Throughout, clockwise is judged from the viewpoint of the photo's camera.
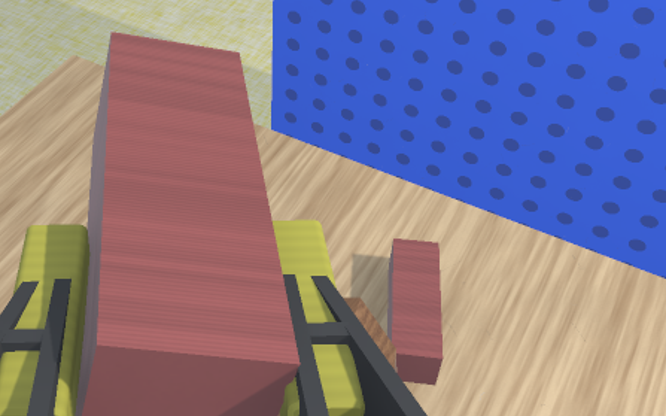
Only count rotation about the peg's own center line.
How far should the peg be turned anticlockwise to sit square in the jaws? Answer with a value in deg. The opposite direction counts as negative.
12
